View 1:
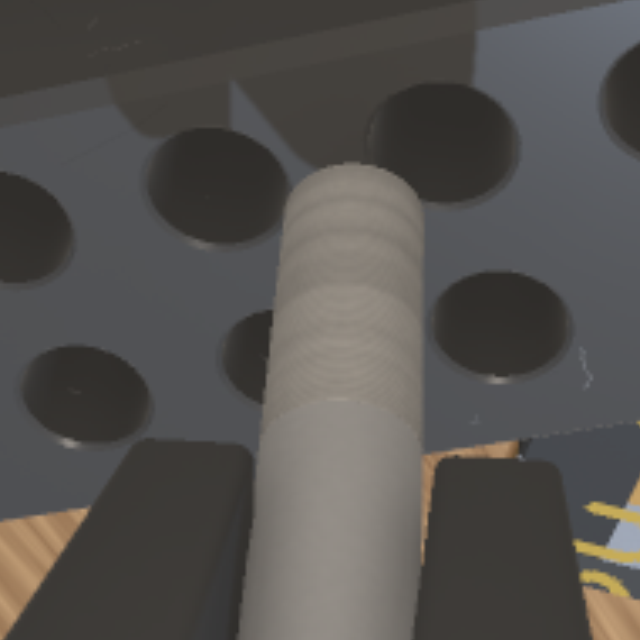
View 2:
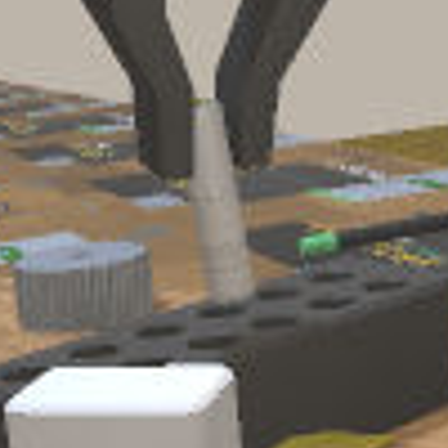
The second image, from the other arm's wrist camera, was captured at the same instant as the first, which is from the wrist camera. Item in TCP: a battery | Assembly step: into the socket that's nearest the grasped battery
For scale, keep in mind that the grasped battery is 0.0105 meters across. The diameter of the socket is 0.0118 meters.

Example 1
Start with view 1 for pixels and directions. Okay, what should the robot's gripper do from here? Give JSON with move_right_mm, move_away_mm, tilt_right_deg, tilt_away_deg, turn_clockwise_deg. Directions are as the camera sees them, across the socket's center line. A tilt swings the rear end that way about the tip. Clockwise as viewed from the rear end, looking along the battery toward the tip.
{"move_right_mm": 6.0, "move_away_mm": -0.9, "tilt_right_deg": -4, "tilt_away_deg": -4, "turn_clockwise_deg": 0}
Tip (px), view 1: (354, 214)
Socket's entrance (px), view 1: (441, 147)
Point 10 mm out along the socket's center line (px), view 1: (434, 222)
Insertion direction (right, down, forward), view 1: [0.05, -0.52, 0.85]
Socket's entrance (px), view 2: (213, 342)
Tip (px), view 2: (233, 297)
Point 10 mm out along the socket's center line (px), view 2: (208, 299)
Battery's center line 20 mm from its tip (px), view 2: (216, 210)
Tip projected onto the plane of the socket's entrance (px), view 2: (236, 336)
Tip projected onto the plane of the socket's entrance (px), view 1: (365, 146)
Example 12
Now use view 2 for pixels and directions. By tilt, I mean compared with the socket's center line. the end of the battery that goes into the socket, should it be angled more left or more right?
left
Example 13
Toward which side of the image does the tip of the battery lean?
Right
